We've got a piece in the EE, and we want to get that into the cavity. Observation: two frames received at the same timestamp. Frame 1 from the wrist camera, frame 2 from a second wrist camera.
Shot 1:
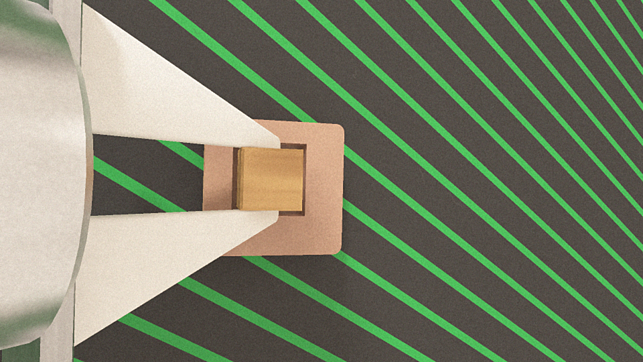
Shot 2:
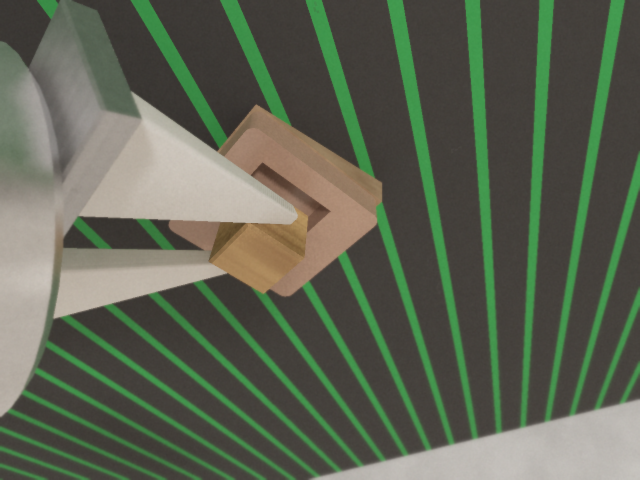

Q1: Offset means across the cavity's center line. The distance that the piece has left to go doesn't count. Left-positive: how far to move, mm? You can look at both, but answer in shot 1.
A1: -2.1 mm
